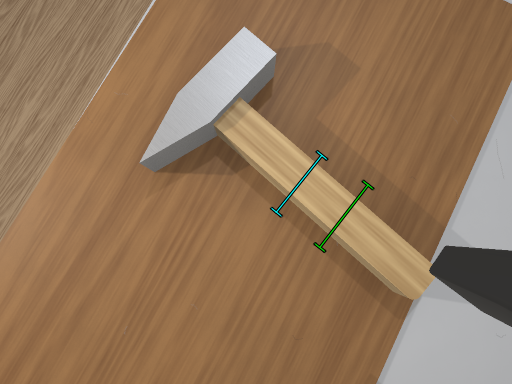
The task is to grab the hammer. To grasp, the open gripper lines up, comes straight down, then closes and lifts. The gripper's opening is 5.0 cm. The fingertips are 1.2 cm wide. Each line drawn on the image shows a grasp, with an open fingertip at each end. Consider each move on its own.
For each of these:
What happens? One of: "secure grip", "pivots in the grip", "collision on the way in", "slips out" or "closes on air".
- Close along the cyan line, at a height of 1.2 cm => pivots in the grip
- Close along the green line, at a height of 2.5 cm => closes on air
